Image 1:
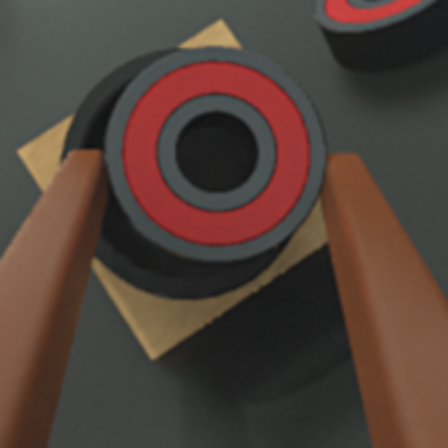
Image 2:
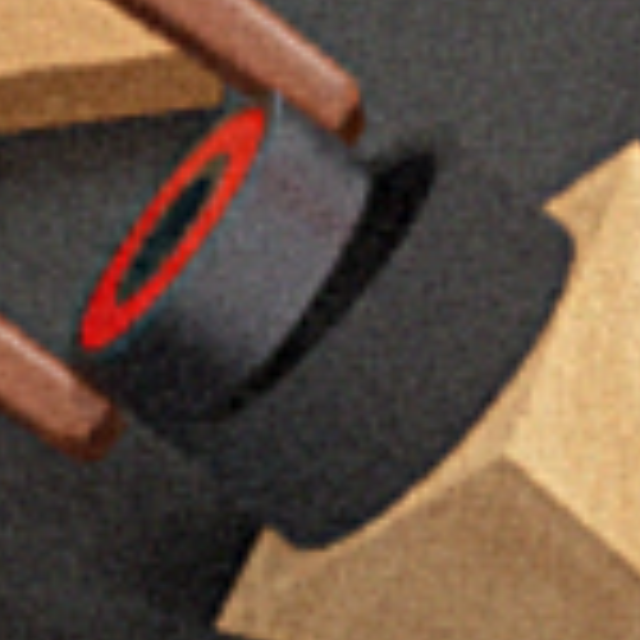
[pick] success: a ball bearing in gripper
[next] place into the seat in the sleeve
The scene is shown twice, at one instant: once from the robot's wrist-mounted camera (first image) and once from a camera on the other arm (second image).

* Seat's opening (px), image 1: [185, 168]
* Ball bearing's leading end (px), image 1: [211, 165]
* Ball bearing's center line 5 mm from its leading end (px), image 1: [214, 157]
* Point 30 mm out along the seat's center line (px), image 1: [177, 111]
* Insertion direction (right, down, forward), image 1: [0.02, 0.20, 0.98]
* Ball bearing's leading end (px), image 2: [259, 294]
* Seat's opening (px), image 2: [311, 283]
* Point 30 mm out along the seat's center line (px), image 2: [5, 15]
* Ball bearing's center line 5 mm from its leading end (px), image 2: [206, 255]
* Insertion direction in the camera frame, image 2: [0.74, 0.65, 0.17]
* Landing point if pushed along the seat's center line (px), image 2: [285, 316]
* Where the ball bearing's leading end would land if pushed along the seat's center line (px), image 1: [211, 169]
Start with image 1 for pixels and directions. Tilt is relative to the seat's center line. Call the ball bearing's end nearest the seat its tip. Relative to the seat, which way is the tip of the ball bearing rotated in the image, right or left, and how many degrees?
Left, 4 degrees
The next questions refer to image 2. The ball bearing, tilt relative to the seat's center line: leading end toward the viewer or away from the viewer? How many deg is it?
1 deg away
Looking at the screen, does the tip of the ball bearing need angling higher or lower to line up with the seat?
Lower
